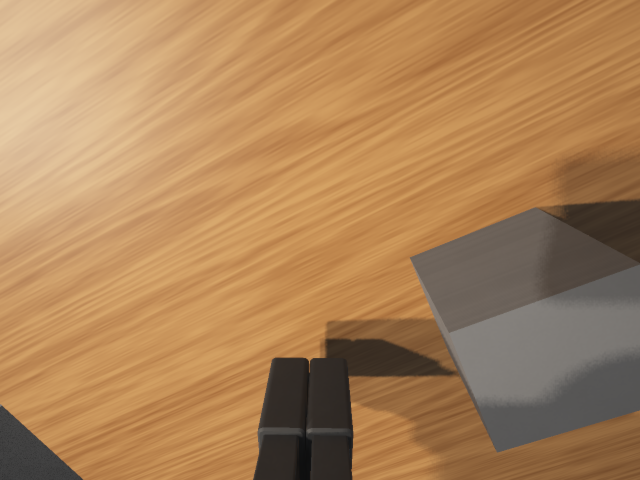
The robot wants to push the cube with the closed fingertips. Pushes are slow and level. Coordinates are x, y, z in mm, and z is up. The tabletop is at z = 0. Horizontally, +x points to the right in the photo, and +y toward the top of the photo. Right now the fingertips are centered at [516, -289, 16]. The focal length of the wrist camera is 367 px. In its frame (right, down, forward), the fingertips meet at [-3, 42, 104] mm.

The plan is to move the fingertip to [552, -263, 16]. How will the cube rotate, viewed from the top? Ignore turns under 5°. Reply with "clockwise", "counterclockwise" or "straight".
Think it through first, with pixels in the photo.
The push goes from [309, 387] to [452, 310].
In the photo, it goes mostly right.
The center of mass is at [517, 319]. Projected to the push's height, it's at [513, 314].
The push's line passes above the center of mass.
Pushing right, above the center of mass, turns it clockwise.
Answer: clockwise
